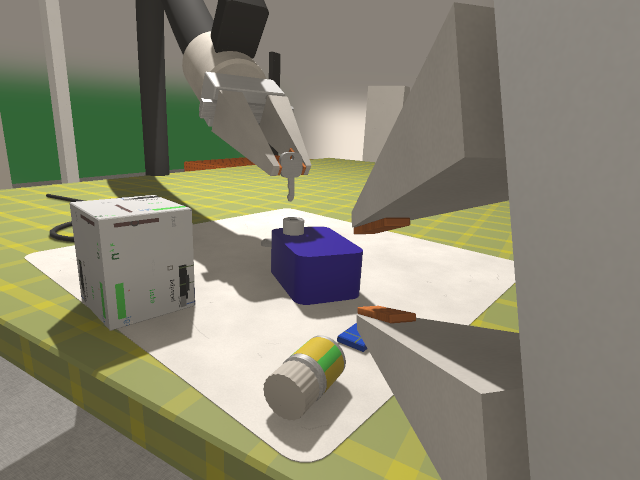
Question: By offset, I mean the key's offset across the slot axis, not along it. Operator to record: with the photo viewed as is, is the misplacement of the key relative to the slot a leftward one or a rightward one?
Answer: Leftward
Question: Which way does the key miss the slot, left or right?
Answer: left
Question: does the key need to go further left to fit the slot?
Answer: no
